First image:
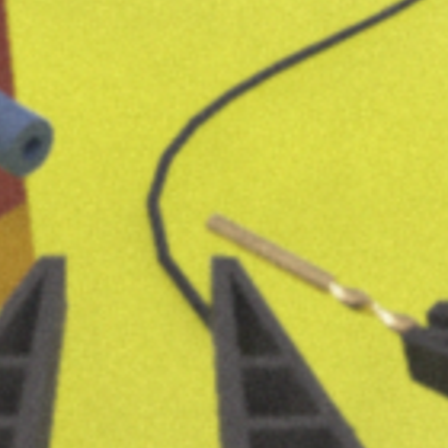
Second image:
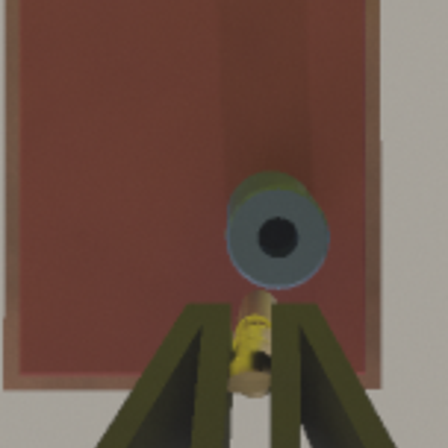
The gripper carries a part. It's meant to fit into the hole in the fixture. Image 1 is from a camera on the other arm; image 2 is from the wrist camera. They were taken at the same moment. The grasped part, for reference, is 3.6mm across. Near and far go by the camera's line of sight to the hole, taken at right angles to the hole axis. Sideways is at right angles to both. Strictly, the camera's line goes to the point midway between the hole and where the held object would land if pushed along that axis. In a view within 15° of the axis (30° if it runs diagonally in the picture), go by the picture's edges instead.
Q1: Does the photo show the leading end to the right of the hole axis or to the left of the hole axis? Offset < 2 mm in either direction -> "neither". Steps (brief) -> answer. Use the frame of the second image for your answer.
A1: Leading end at [259, 308], hole at [278, 237]
Gap along the axis ≈ 40.7 mm
Pushed straight in, it lands at [254, 273]
Its miss has a component of 23.6 px to the left
Scale that way ≈ 8.71 px/mm
Offset = 23.6 / 8.71 = 2.7 mm
Answer: left
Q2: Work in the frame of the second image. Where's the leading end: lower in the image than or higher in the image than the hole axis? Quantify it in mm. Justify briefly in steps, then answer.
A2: Leading end at [259, 308], hole at [278, 237]
Gap along the axis ≈ 40.7 mm
Pushed straight in, it lands at [254, 273]
Its miss has a component of 35.2 px toward the bottom of the picture
Scale that way ≈ 8.67 px/mm
Offset = 35.2 / 8.67 = 4.1 mm
Answer: lower, 4.1 mm
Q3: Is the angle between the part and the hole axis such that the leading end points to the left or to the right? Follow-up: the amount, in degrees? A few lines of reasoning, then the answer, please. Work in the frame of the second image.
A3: Leading end at [259, 308]
50 mm back along its center line: [250, 375]
If it were straight, that would be at [268, 375]
The difference has a component of 18.1 px to the left
At about 13.56 px/mm, that's 18.1 / 13.56 = 1.3 mm
Its rear end leans asin(1.3 / 50) = 1° that way, so its leading end points to the right
Answer: right, 1°
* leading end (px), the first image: [210, 221]
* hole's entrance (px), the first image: [31, 148]
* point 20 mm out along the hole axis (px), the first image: [109, 195]
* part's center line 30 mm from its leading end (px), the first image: [363, 303]
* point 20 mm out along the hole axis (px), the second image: [282, 250]
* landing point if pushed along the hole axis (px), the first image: [40, 123]
